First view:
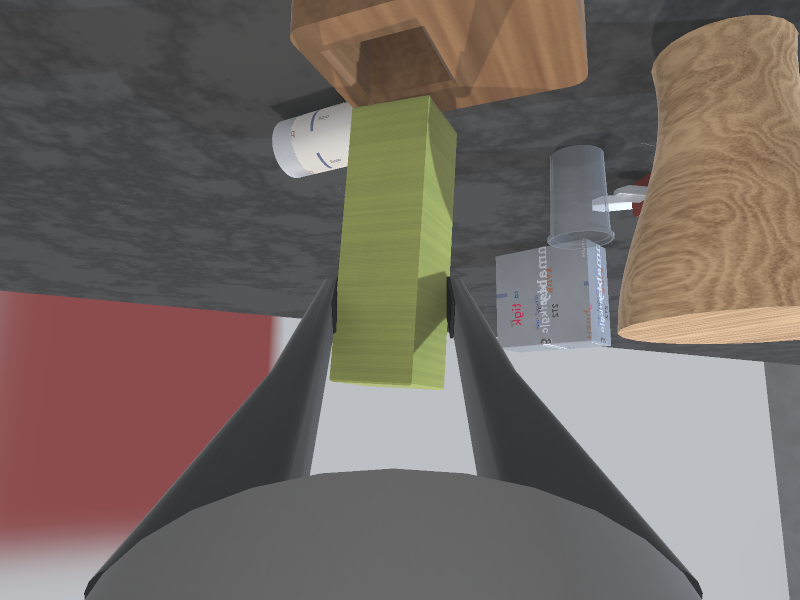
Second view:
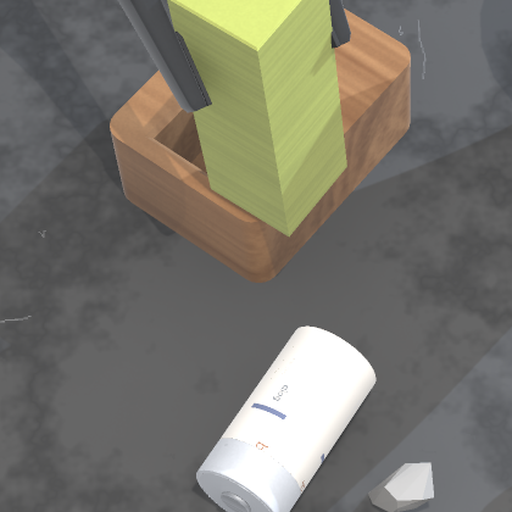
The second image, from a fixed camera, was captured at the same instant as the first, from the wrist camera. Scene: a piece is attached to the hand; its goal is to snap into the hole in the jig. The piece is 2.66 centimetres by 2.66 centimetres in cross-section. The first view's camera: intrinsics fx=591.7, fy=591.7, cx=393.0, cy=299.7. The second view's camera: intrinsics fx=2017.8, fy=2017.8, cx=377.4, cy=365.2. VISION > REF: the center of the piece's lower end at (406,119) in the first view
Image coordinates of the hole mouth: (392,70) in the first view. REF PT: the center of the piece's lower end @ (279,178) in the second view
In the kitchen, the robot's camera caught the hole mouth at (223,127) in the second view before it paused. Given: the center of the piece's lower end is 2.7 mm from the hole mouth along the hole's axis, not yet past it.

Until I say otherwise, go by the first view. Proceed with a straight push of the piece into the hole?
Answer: Not yet. Tilt the piece's tail end 3° right, pivoting on its tip. Move the piece 5 mm left and 25 mm toward the camera. Then push it straight in.

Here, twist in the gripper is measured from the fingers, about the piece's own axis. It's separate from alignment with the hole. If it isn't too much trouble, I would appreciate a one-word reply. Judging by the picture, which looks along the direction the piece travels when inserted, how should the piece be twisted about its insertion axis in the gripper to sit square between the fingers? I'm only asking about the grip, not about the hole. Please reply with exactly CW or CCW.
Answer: CW

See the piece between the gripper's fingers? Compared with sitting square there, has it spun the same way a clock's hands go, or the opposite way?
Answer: It has spun the opposite way to a clock's hands, by 25°.

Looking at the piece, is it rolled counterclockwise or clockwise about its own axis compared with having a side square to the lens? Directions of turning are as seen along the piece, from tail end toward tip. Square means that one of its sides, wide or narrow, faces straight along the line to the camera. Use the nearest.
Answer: counterclockwise
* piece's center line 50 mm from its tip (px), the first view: (396,265)
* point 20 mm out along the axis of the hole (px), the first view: (391,132)
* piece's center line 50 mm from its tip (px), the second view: (261,76)
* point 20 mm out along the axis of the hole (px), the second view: (217,84)
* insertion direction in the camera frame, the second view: [0.01, 0.47, 0.88]
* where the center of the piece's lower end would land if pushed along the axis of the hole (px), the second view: (279,184)
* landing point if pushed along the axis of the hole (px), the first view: (406,112)
